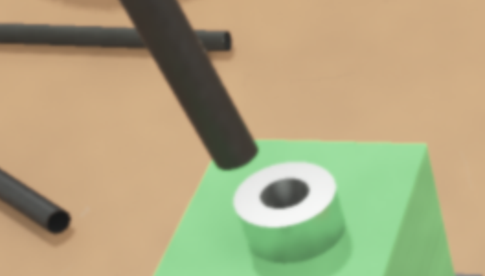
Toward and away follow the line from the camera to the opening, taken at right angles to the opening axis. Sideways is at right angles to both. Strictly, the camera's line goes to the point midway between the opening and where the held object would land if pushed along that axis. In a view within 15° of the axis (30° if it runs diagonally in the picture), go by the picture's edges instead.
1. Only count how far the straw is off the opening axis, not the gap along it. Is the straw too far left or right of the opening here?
left
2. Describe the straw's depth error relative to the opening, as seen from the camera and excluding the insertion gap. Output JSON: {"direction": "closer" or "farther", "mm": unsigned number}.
{"direction": "closer", "mm": 3.0}
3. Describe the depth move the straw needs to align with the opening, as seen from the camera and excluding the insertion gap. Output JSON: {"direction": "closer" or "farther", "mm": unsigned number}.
{"direction": "farther", "mm": 3.0}
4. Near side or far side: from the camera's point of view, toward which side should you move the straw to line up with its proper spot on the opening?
Far side
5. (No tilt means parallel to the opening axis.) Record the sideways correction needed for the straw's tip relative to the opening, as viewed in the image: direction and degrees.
Left, 9.0°
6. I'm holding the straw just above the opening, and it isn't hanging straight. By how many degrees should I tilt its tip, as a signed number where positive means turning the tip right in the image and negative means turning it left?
-9.0°
